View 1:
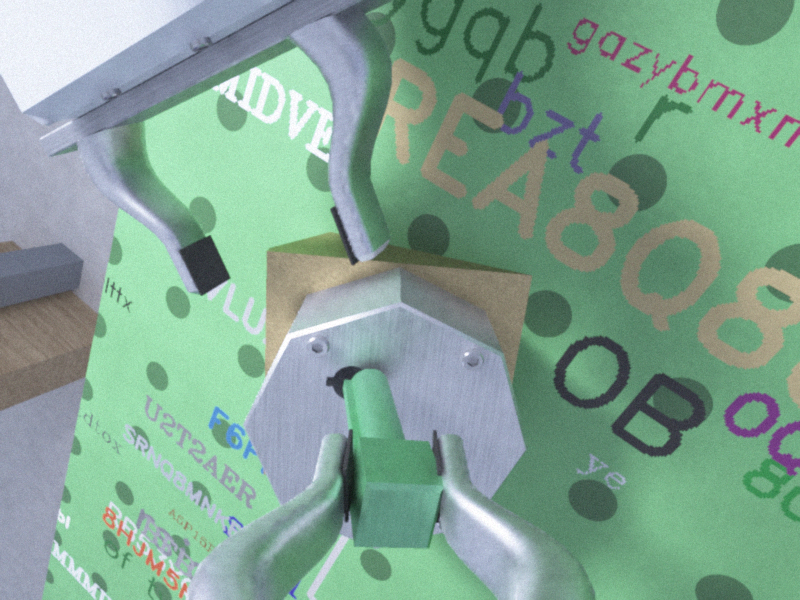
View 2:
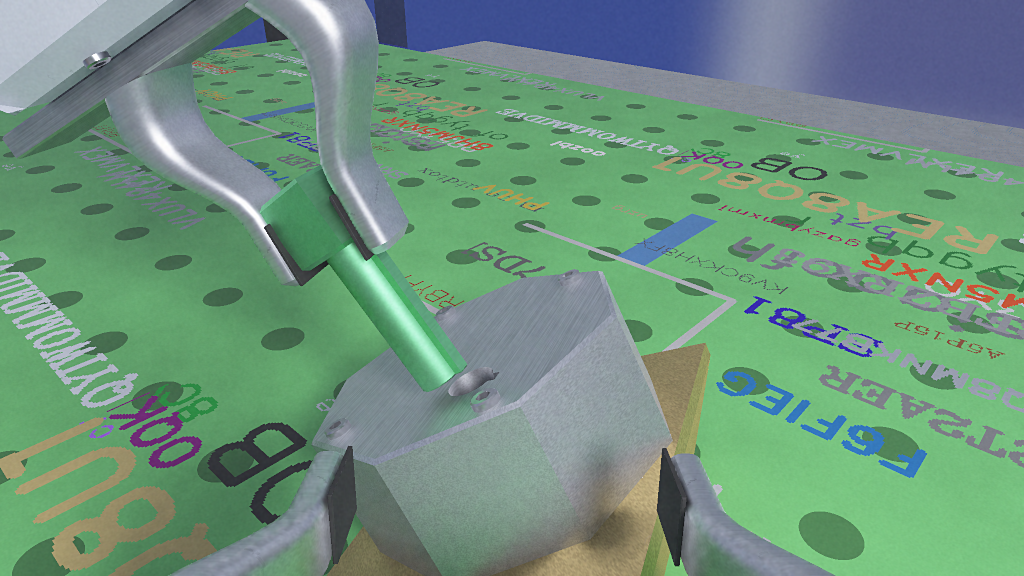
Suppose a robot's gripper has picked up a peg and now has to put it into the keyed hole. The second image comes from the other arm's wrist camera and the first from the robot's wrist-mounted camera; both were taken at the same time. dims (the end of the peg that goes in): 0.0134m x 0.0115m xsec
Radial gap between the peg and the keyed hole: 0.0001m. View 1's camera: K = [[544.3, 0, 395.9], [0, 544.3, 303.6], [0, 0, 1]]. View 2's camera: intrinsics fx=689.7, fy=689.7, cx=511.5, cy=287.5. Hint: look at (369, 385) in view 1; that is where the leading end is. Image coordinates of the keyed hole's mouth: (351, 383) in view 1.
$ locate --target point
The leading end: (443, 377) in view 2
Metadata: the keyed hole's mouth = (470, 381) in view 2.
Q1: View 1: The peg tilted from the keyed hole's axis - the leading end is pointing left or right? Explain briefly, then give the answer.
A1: Leading end at (369, 385)
50 mm back along its center line: (395, 500)
If it were straight, that would be at (357, 499)
The difference has a component of 37.6 px right
At about 4.74 px/mm, that's 37.6 / 4.74 = 7.9 mm
Its tail end leans asin(7.9 / 50) = 9° that way, so its leading end points left
Answer: left
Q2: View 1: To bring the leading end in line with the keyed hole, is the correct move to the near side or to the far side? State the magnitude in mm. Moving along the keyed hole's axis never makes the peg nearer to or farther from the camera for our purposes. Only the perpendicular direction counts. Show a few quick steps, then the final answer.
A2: View 1: leading end at (369, 385), keyed hole at (351, 383)
View 2: leading end at (443, 377), keyed hole at (470, 381)
Let g be the gap along the axis, d the offset away from view 1's camera, and s the offset to the right in view 1
s ≈ 5.3 mm
In view 1 it looks -0.2 mm out along the axis: 0.48 g + 0.88 d - 0.03 s = -0.2
In view 2 it looks 3.9 mm out along the axis: 0.93 g + 0.28 d + 0.25 s = 3.9
Solving: g = 3.3 mm, d = -1.9 mm
Answer: 1.9 mm to the far side
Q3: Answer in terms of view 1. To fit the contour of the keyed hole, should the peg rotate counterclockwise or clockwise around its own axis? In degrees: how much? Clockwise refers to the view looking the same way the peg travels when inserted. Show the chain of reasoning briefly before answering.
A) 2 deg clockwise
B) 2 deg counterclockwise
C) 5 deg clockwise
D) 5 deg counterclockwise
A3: Across its leading end, its midline runs from (346, 383) to (391, 387)
Matched to the keyed hole, that would run from (346, 385) to (391, 385)
So it's rolled about 5° clockwise
Answer: D
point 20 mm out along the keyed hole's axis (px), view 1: (345, 419)
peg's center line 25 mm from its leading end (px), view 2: (381, 292)
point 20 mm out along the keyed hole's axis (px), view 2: (431, 309)
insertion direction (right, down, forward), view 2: [0.43, 0.86, 0.28]
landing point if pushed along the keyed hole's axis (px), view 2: (450, 388)
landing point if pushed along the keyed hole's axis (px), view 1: (369, 380)
